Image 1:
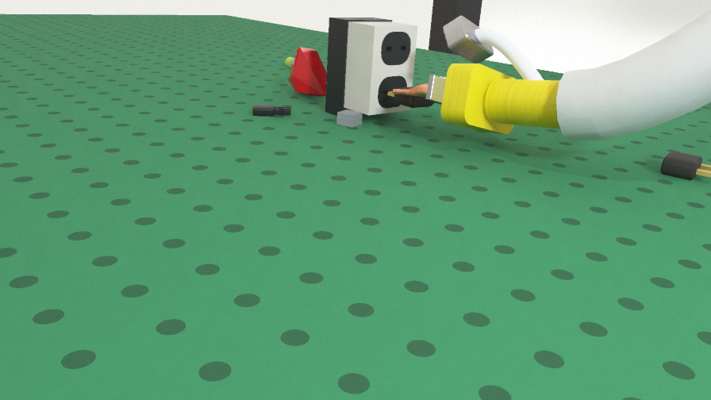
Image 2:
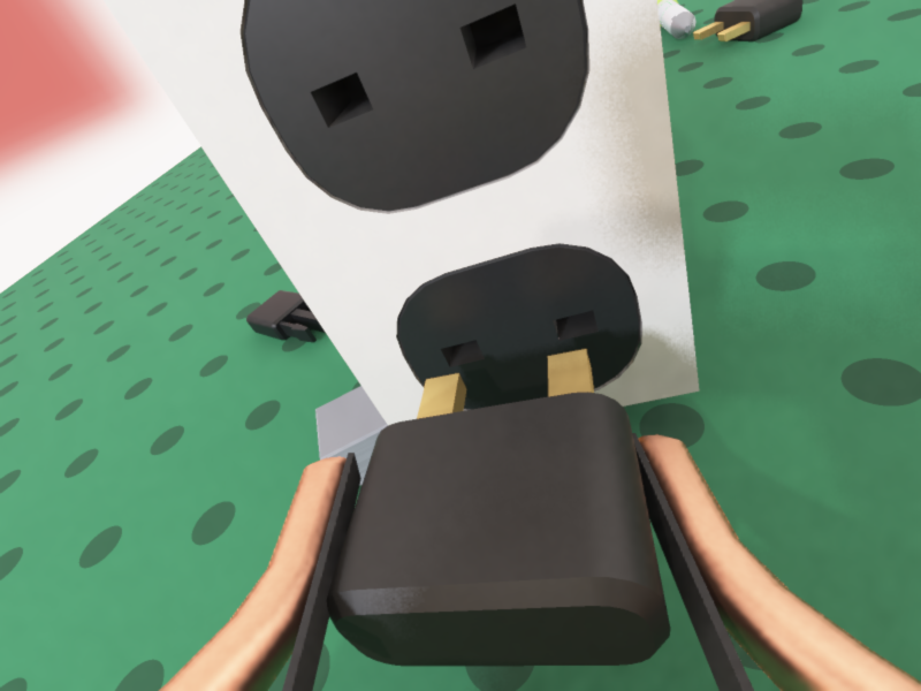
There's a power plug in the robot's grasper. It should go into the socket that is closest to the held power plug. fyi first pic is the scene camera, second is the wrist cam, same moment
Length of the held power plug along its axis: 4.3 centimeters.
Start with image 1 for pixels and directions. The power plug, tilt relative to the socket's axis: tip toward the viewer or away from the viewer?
away
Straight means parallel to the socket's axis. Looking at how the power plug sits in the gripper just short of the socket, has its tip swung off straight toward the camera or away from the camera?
Its tip has swung 3° away from the camera.
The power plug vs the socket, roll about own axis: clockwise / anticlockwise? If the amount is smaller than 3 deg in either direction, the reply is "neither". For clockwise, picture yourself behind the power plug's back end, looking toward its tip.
neither
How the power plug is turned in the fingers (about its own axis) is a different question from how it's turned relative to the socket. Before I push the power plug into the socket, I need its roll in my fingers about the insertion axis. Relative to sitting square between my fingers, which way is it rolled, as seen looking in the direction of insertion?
Counterclockwise
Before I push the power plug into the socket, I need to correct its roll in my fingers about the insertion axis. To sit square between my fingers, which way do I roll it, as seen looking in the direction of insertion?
Clockwise
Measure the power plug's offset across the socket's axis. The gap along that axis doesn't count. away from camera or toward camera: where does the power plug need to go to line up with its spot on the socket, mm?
away from camera, 2.3 mm
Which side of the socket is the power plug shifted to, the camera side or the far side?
The camera side, 2.3 mm.
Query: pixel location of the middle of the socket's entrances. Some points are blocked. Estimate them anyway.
(392, 92)
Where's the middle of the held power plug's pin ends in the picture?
(397, 92)
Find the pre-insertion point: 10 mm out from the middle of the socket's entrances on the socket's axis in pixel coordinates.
(398, 93)
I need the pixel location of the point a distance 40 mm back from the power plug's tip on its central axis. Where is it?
(421, 98)
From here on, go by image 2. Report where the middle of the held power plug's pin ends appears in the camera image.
(505, 371)
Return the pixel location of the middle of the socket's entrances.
(517, 340)
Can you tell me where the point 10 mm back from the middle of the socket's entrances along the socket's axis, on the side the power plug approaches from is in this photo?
(519, 376)
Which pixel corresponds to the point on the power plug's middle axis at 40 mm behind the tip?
(489, 610)
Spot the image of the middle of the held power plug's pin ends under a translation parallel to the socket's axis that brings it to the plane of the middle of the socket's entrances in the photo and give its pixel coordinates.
(505, 337)
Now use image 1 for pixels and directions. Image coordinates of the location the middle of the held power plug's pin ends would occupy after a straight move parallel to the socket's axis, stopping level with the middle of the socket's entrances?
(391, 91)
